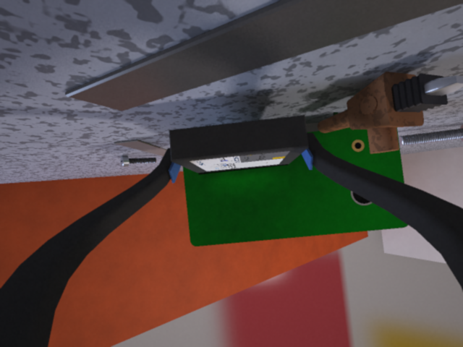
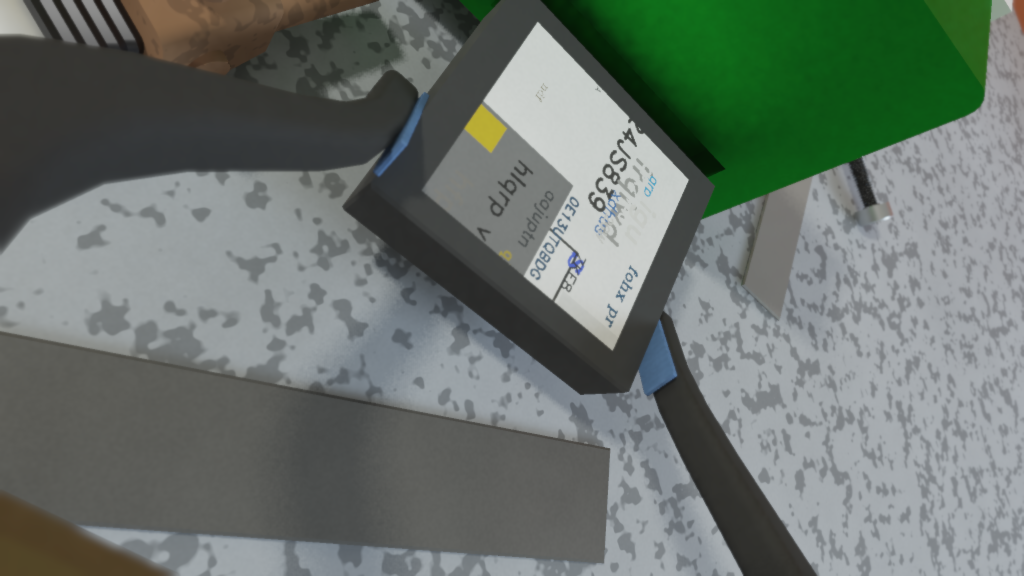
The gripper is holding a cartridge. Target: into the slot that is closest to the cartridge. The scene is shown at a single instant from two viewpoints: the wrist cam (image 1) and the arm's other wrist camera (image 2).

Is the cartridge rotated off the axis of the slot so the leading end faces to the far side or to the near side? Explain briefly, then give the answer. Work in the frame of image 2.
If it were straight, the cartridge would be seen about 43° from end-on
It's seen about 46° from end-on
Its tail end leans 46 - 43 = 3° to the far side, so its leading end points to the near side
Final answer: Near side
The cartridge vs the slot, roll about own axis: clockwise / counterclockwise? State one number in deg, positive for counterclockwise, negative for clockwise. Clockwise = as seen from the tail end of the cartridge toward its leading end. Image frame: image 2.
-1
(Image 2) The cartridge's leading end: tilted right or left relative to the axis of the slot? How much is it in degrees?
1° right
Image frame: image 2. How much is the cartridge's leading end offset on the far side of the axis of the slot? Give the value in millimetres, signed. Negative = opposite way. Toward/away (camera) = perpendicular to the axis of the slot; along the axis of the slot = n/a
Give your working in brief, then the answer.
Leading end at (604, 103), slot at (611, 89)
Gap along the axis ≈ 4.4 mm
Pushed straight in, it lands at (611, 90)
Its miss has a component of 0.7 px to the far side
Scale that way ≈ 3.7 px/mm
Offset = 0.7 / 3.7 = 0.2 mm
Final answer: 0.2
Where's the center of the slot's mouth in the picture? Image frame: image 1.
(241, 158)
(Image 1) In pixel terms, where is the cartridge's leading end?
(241, 157)
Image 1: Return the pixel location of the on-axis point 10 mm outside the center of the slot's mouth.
(241, 157)
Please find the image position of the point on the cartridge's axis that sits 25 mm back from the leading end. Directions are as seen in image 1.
(239, 150)
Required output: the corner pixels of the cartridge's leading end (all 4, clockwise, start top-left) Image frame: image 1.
(197, 152), (285, 143), (287, 163), (198, 171)
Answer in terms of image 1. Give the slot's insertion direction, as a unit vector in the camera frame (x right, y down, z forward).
[0.07, 0.03, 1.00]
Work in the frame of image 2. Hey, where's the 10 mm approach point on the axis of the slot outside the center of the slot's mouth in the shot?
(595, 119)
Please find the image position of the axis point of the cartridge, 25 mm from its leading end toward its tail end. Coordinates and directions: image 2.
(556, 188)
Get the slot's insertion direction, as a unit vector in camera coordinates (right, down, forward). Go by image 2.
[0.40, -0.77, 0.49]
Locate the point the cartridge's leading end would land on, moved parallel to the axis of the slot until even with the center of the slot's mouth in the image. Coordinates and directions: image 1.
(241, 158)
